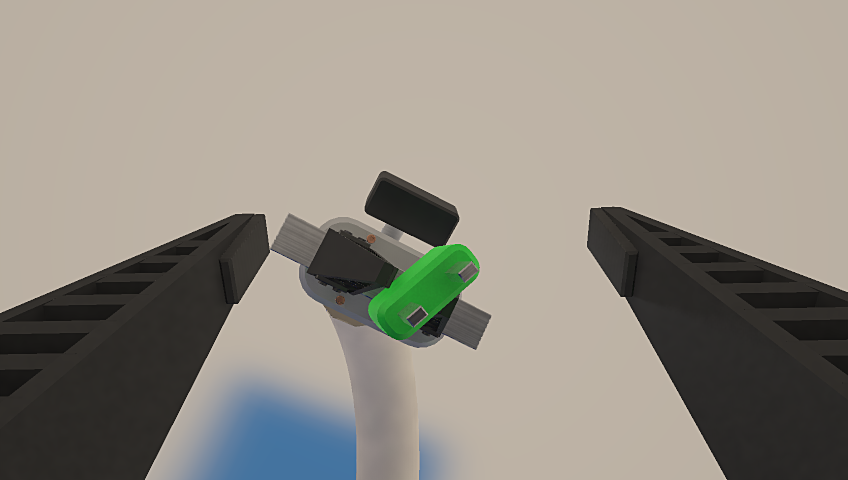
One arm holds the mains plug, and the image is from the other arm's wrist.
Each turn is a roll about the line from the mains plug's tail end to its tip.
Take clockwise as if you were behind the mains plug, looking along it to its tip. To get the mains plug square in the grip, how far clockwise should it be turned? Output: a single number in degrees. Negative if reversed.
23.9

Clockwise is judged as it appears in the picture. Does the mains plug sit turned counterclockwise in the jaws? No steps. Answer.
No

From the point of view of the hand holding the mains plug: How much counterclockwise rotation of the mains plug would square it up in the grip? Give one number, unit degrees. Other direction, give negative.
-23.9
